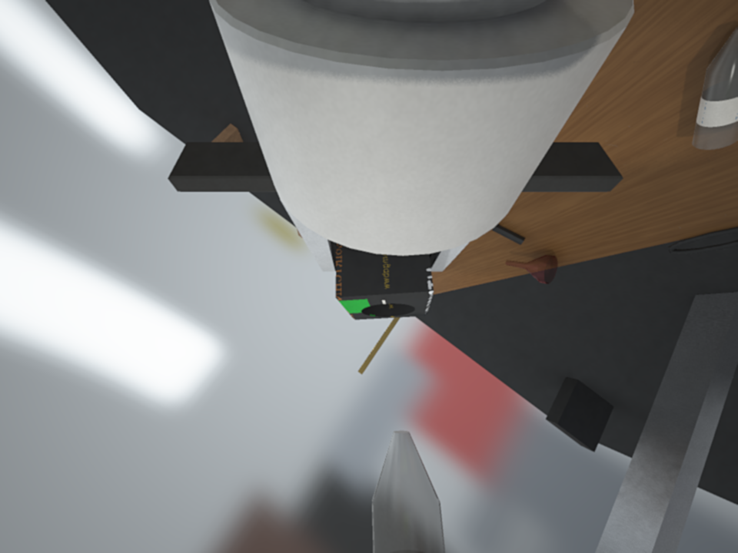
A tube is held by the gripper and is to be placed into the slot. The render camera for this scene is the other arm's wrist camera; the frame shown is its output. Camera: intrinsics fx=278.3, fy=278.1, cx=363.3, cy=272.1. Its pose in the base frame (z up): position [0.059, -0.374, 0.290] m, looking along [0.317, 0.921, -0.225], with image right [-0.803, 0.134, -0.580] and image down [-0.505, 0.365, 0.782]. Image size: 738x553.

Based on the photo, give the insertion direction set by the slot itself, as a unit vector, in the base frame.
[0.60, 0.00, -0.80]
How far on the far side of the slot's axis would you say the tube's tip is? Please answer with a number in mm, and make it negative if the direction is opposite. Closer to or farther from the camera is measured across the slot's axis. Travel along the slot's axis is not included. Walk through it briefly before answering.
Tip at (401, 431), slot at (387, 310)
Gap along the axis ≈ 47.3 mm
Pushed straight in, it lands at (393, 305)
Its miss has a component of 4.7 px to the near side
Scale that way ≈ 0.56 px/mm
Offset = 4.7 / 0.56 = 8.4 mm
Answer: -8.4
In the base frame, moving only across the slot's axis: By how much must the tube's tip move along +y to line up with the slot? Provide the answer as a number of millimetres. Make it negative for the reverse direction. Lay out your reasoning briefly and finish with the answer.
Move right ≈ -2.4 mm, along [-0.80, 0.03, -0.60]
Move to the far side ≈ 8.4 mm, along [0.02, 1.00, 0.02]
y: -2.4 × 0.03 + 8.4 × 1.0 = 8.3 mm
Answer: 8.3
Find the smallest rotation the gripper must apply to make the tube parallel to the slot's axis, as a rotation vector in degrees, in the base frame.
[0, 0, 0]
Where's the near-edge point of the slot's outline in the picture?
(387, 303)
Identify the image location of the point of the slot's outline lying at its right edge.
(415, 309)
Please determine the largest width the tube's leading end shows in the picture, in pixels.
16
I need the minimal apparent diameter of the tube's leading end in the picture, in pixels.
3
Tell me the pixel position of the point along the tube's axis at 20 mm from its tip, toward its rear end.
(405, 499)
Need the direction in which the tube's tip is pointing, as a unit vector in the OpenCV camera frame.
[-0.02, -0.93, 0.37]
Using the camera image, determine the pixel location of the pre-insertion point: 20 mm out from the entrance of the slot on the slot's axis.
(390, 356)
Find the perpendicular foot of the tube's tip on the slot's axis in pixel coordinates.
(394, 428)
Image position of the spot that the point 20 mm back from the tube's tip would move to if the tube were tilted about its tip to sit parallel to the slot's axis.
(405, 499)
